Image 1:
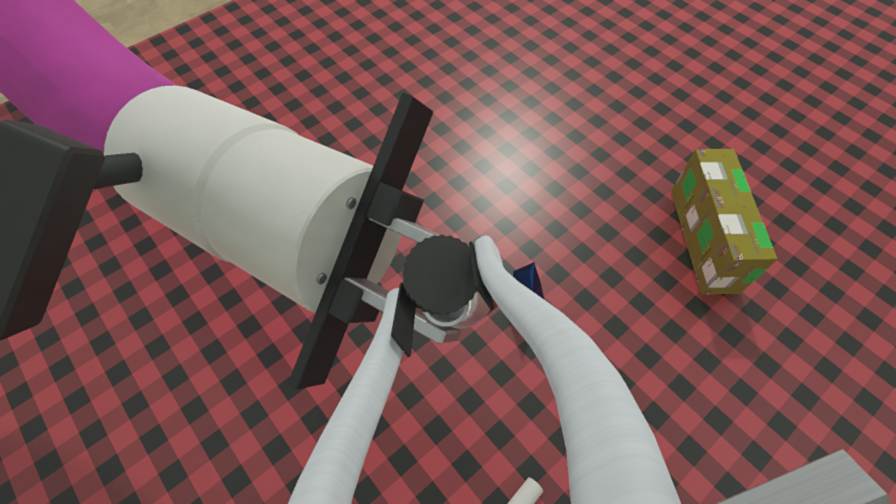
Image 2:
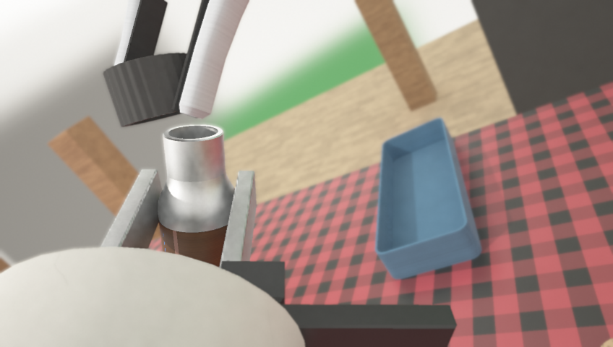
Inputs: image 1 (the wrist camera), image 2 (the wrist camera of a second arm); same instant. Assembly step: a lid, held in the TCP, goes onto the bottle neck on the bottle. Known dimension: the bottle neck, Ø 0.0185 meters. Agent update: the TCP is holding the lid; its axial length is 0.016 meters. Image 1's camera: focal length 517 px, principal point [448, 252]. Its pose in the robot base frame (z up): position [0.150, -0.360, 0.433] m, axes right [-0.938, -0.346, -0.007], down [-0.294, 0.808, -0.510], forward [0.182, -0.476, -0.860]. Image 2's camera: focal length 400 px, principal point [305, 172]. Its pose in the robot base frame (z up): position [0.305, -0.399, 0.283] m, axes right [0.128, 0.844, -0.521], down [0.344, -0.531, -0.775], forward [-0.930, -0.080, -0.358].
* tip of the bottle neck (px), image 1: [445, 301]
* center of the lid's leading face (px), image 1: [439, 279]
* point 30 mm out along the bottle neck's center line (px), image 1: [422, 311]
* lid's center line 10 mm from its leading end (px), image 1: [441, 275]
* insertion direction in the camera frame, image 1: [0.22, 0.00, 0.98]
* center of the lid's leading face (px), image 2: [164, 116]
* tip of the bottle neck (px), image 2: [193, 131]
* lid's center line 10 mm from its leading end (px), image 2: [154, 83]
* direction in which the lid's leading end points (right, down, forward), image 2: [0.25, 0.95, 0.17]
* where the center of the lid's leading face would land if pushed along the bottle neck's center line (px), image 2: [166, 134]
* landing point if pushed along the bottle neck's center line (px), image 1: [443, 278]
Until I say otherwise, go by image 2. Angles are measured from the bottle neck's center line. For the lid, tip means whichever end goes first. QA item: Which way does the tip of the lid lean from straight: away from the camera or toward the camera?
The tip leans 16° toward the camera.
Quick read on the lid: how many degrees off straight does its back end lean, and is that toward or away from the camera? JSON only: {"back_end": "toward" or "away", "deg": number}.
{"back_end": "away", "deg": 16}
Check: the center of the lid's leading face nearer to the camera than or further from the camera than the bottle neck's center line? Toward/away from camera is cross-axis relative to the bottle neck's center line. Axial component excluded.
nearer
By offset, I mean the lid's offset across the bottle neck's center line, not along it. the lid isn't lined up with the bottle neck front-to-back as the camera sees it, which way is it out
forward, toward the camera
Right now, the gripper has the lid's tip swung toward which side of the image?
Right
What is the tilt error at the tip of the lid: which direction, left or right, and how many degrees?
Right, 12°
